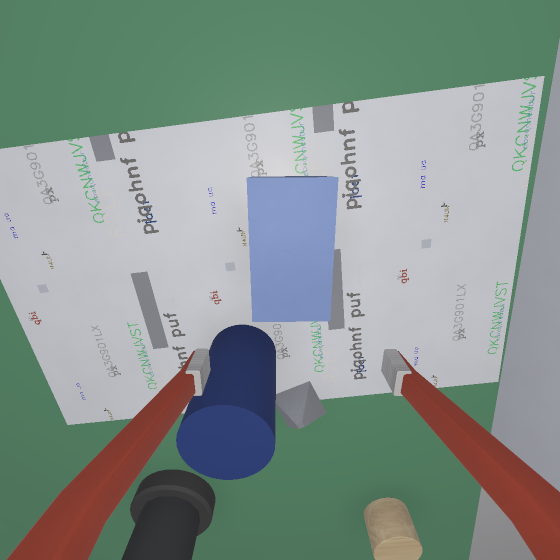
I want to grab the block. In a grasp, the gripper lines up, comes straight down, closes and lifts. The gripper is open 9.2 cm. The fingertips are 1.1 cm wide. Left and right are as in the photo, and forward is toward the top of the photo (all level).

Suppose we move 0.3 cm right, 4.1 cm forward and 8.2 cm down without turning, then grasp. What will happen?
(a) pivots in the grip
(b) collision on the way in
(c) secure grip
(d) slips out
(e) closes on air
c

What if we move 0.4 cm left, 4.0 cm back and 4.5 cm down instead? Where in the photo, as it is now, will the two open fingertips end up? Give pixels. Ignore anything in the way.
(222, 370) and (350, 370)

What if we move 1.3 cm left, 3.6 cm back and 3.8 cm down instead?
(207, 372) and (340, 372)

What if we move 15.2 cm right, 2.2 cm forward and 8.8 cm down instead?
(424, 269) and (540, 270)

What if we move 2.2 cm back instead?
(213, 393) and (378, 393)
